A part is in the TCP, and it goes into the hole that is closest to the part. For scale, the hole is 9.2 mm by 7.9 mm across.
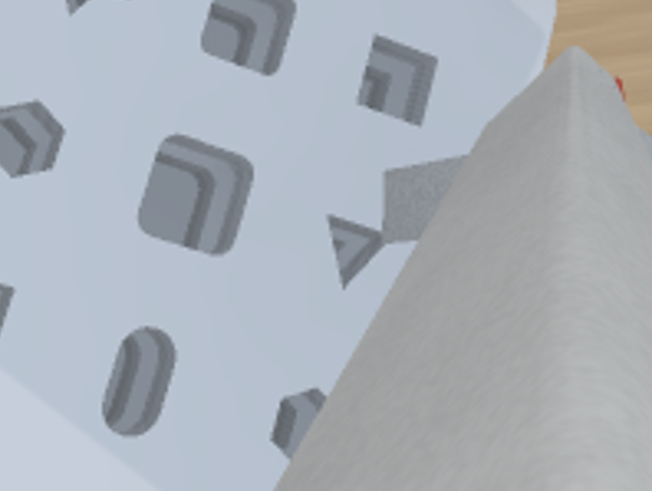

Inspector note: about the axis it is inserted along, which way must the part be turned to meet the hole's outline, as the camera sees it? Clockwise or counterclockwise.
counterclockwise
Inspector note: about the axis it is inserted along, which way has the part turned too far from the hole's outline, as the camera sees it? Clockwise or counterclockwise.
clockwise
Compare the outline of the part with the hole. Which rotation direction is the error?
Clockwise
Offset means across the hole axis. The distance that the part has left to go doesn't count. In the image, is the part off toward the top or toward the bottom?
Top
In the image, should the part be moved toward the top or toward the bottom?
Bottom
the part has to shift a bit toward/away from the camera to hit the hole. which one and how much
toward, 1.4 mm
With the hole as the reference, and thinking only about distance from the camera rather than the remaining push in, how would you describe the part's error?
Further from the camera than the target
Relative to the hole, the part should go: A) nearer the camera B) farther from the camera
A
